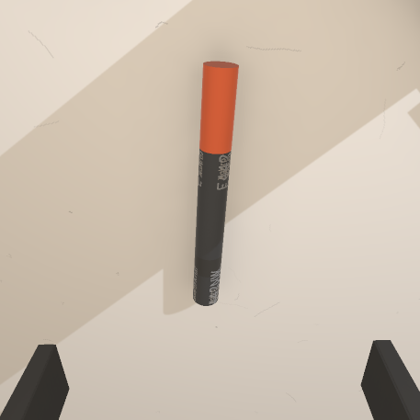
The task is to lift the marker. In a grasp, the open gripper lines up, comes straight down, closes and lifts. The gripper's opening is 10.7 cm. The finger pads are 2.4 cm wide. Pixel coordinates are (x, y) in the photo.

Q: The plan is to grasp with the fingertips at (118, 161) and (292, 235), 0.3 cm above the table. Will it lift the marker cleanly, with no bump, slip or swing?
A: Yes
